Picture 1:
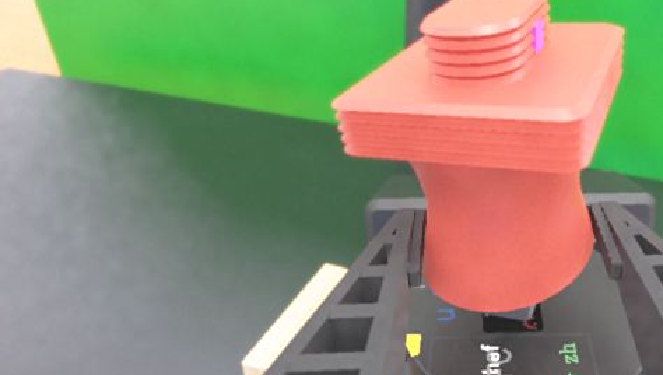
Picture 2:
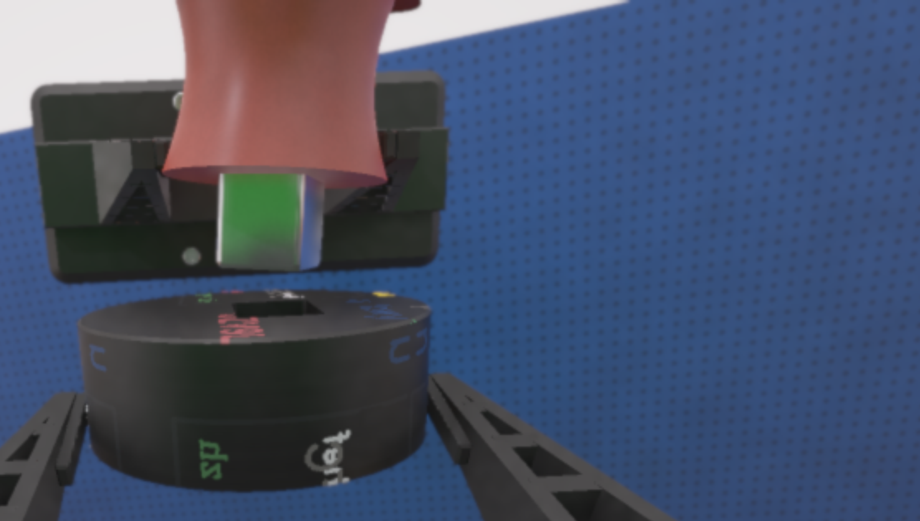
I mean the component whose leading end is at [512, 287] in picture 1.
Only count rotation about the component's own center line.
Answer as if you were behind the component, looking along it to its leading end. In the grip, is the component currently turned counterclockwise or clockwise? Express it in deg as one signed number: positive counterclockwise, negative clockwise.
-21

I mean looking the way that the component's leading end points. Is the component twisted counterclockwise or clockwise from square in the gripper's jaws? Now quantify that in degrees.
Clockwise, 21 degrees

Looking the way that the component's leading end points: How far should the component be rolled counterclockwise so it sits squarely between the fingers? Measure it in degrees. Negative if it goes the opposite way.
+21
